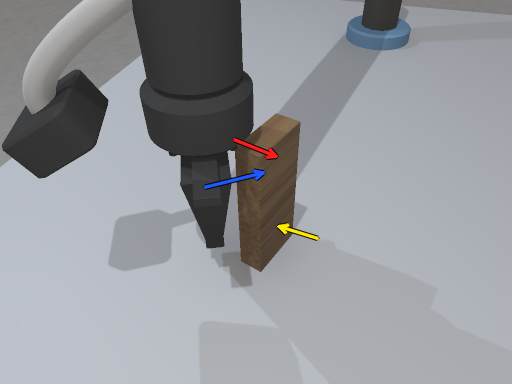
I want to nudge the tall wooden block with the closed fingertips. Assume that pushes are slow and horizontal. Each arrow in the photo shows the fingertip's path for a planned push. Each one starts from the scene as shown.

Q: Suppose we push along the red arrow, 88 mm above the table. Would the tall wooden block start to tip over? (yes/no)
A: yes

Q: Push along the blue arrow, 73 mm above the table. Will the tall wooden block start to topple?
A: Yes
